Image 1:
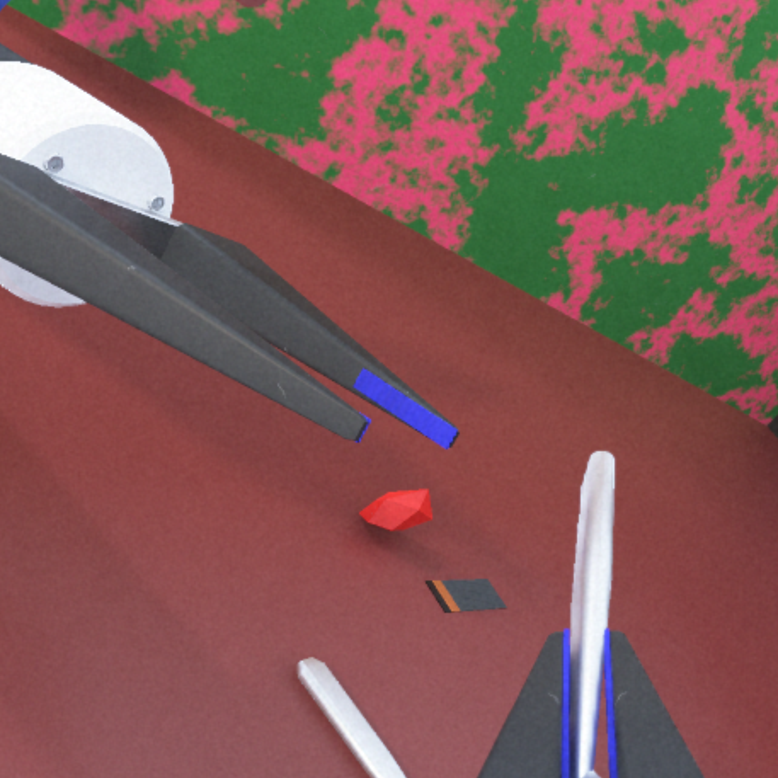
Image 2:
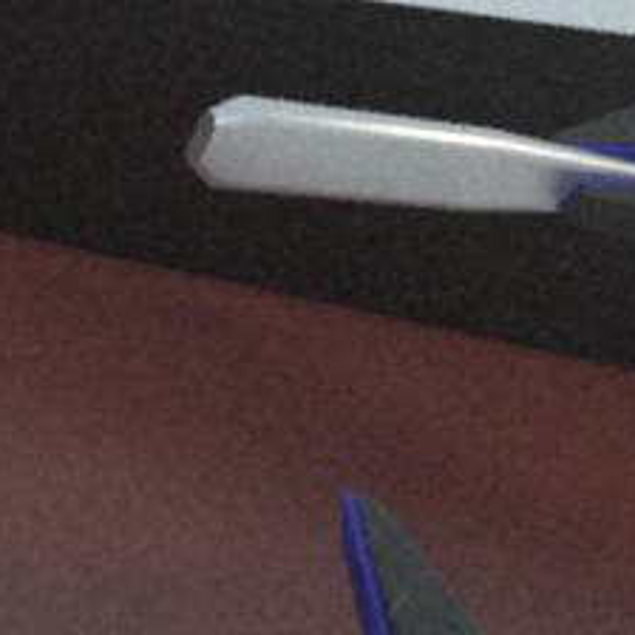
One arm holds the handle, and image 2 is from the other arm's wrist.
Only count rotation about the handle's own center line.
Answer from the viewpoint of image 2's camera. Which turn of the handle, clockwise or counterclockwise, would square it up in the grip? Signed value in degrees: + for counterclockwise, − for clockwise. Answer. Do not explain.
-15
